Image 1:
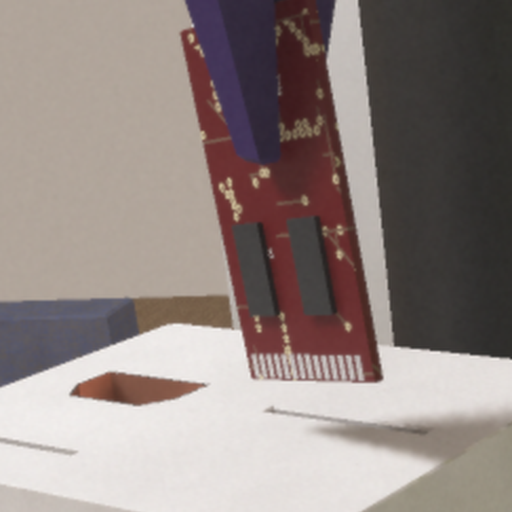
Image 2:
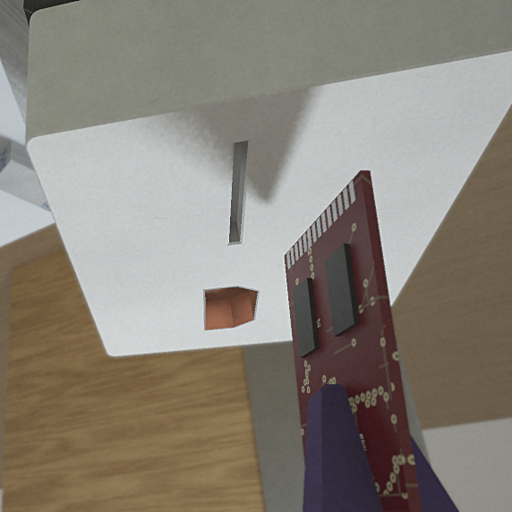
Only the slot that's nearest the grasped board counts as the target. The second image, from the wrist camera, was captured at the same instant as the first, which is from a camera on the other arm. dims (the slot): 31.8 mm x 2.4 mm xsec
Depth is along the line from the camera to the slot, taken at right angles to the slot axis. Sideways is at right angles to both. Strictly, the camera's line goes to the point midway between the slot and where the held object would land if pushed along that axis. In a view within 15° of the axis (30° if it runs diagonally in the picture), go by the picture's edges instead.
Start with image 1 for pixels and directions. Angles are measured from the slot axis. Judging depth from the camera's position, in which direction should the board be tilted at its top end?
Toward the camera's position
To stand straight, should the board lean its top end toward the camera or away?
toward
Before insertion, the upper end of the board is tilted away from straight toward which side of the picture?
Left
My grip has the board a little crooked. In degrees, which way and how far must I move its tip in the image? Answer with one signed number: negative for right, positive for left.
4.4°
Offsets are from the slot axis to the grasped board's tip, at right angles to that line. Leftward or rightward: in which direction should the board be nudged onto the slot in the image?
Rightward
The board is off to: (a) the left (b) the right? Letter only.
a
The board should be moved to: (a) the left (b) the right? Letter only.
b
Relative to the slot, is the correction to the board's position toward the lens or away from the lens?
Away from the lens
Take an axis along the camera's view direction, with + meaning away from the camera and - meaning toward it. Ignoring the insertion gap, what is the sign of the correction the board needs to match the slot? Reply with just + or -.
+
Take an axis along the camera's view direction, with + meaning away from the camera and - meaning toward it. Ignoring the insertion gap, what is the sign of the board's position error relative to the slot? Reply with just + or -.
-
